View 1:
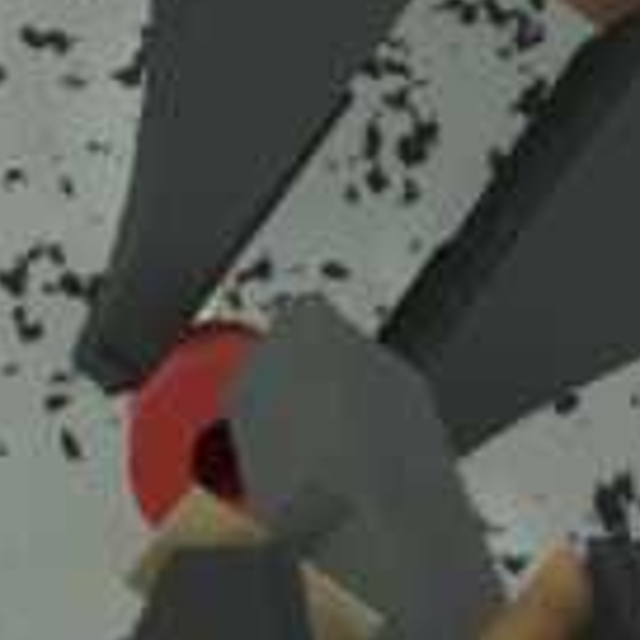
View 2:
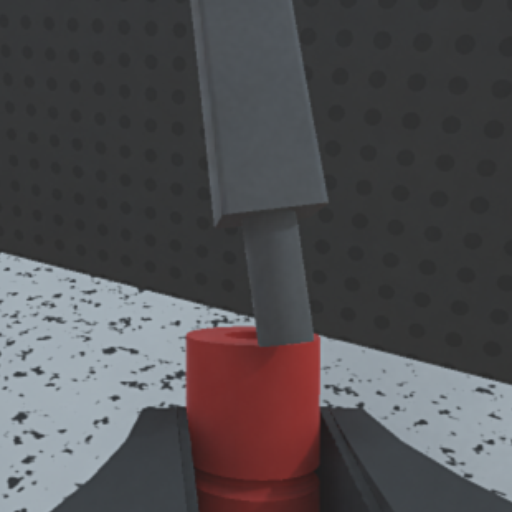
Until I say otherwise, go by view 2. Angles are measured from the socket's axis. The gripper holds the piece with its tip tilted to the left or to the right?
The tip is tilted to the right.
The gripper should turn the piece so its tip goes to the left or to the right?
So the tip goes to the left.
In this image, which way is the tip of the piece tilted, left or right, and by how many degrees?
Right, 8 degrees
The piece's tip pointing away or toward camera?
toward
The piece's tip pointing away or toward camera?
toward
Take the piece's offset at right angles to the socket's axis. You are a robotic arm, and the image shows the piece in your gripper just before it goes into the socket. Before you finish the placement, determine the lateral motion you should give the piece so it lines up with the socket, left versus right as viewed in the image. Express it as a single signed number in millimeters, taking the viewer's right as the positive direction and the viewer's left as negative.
-3 mm
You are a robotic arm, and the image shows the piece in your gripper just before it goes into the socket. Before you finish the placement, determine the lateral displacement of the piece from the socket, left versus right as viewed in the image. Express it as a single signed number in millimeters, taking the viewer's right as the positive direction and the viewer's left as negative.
+3 mm
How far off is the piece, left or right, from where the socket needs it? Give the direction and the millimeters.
3 mm right
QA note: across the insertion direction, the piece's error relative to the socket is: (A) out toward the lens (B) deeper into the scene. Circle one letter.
A
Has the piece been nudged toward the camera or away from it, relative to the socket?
Toward it
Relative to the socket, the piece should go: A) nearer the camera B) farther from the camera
B
